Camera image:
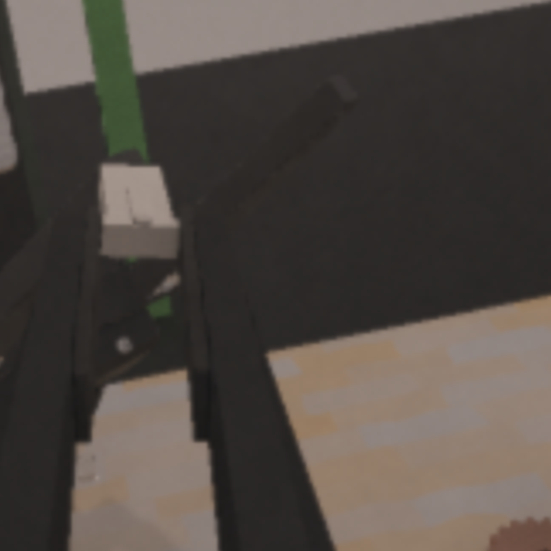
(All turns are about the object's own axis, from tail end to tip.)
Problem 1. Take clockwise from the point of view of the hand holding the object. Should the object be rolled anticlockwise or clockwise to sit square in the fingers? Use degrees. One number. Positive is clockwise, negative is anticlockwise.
-7
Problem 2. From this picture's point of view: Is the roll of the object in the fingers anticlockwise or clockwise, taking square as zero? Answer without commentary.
clockwise
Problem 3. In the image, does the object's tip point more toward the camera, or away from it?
away
